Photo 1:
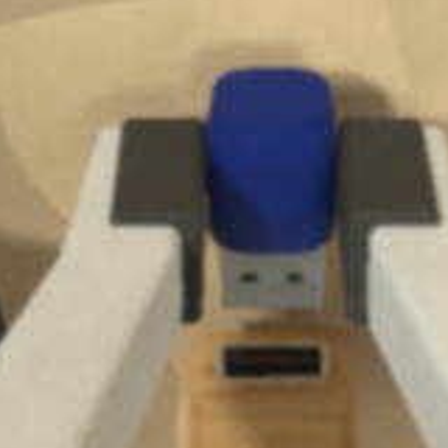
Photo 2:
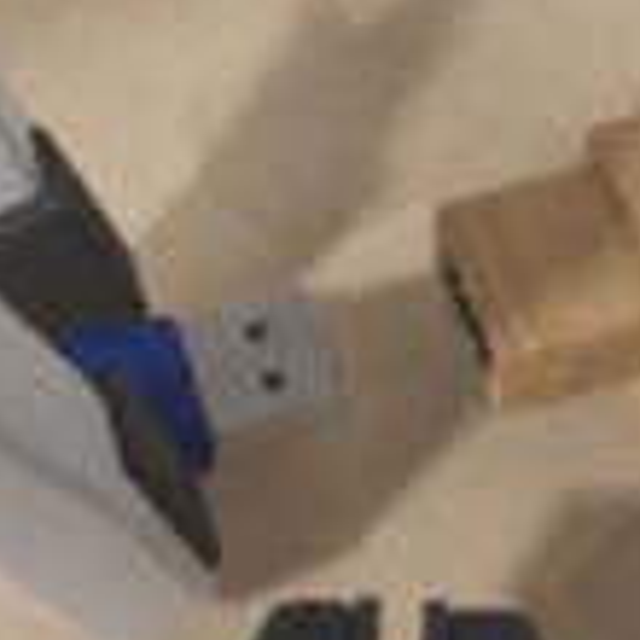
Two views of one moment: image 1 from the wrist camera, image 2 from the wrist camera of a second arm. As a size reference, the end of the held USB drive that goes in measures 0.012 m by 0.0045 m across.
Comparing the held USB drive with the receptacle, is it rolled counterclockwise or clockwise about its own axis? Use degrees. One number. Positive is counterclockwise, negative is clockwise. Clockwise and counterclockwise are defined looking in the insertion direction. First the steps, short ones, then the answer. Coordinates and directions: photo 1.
Across its leading end, its midline runs from (221, 294) to (321, 293)
Matched to the receptacle, that would run from (221, 294) to (321, 293)
So it's rolled about 0°
So: 0
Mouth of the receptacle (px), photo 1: (272, 361)
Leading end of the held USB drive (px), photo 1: (271, 294)
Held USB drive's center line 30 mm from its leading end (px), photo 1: (271, 114)
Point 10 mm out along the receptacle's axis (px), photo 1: (272, 309)
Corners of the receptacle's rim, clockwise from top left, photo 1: (223, 346), (321, 345), (322, 377), (222, 377)
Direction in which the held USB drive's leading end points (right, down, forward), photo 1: [0.01, 0.80, 0.60]
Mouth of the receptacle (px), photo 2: (466, 312)
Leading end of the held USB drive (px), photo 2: (328, 352)
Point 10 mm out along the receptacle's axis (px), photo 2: (358, 343)
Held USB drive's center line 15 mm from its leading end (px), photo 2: (159, 401)
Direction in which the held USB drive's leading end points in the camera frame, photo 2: [0.94, -0.24, 0.24]
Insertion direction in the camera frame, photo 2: [0.94, -0.24, 0.24]
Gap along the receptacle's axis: 12.8 mm
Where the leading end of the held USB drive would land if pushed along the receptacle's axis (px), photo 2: (466, 312)
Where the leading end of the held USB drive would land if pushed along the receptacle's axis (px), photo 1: (271, 361)
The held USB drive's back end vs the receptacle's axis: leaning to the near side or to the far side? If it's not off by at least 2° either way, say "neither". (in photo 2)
neither
